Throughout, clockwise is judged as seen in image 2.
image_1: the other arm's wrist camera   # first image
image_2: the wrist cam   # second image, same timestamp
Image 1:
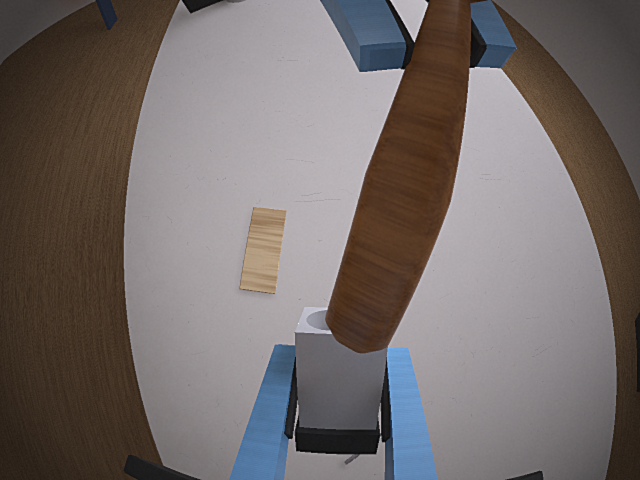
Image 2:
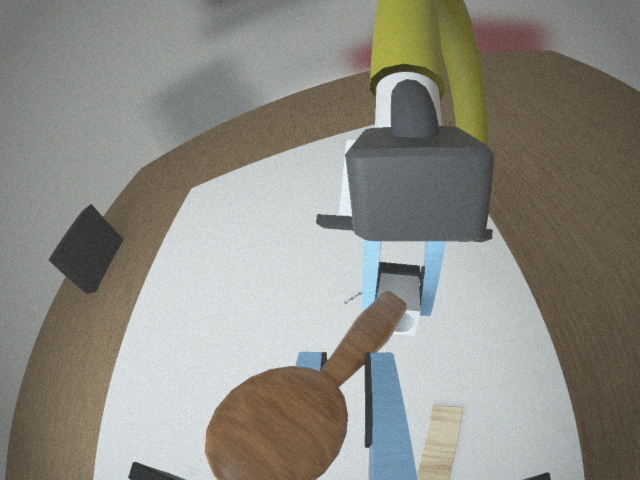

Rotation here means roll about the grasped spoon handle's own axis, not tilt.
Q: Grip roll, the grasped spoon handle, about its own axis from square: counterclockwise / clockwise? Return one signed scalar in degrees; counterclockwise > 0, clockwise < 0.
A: -31.9
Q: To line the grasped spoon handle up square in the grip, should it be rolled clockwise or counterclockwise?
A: Counterclockwise
